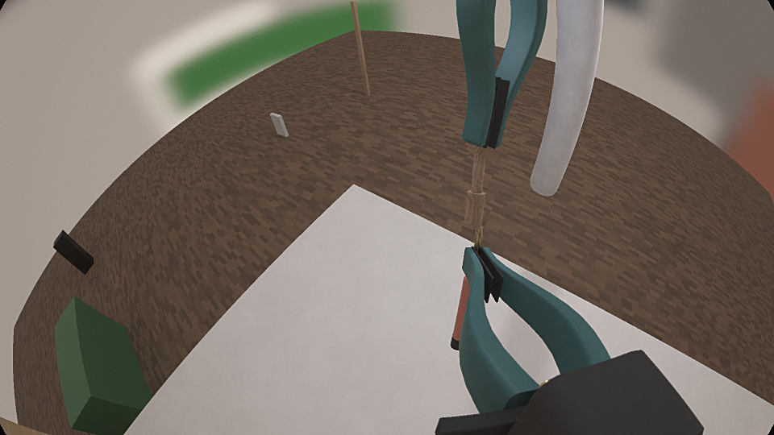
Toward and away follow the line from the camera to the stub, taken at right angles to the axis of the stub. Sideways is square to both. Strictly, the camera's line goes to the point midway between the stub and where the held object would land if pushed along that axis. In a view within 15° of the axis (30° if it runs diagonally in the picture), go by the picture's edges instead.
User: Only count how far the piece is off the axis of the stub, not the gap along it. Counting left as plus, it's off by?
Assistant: 5.2 mm
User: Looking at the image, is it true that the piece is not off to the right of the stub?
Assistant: Yes
